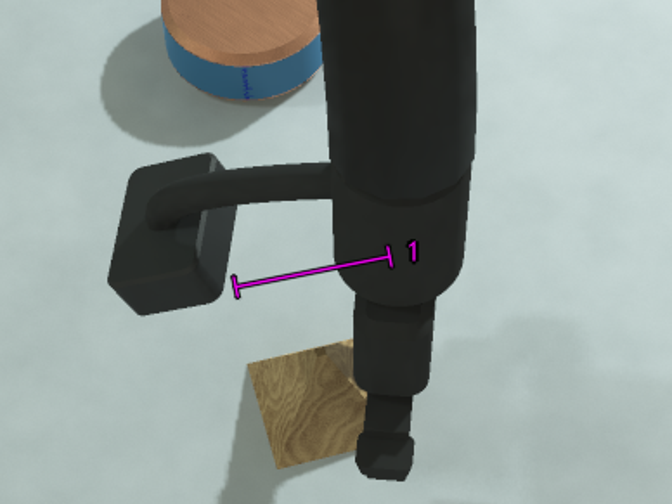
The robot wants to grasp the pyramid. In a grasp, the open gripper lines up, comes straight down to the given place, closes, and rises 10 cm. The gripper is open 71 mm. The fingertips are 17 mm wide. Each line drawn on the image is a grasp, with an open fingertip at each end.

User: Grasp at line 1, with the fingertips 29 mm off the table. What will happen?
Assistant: The fingers miss it, and close on air.
